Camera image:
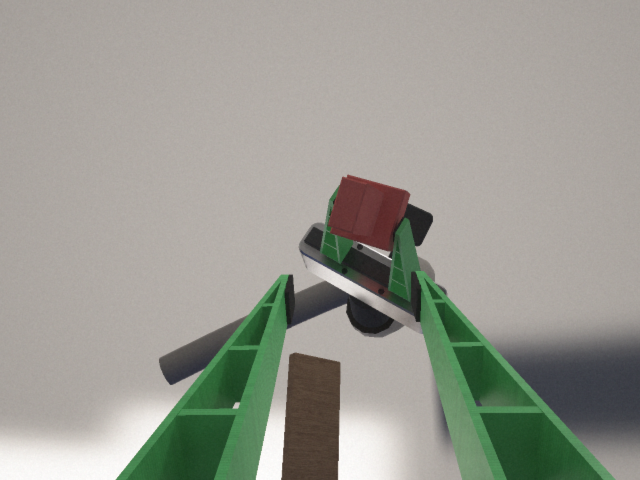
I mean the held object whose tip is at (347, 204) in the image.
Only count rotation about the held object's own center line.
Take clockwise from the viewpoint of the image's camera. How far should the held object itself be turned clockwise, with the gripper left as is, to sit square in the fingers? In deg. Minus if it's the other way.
10
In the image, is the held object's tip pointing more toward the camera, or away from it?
Toward
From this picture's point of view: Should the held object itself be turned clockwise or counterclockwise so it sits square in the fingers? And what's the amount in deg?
Clockwise, 10 degrees
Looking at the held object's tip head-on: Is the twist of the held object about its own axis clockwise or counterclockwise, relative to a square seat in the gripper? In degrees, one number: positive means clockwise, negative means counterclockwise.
-10
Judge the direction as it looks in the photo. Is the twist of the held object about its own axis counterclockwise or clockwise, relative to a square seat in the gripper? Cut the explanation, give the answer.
Counterclockwise
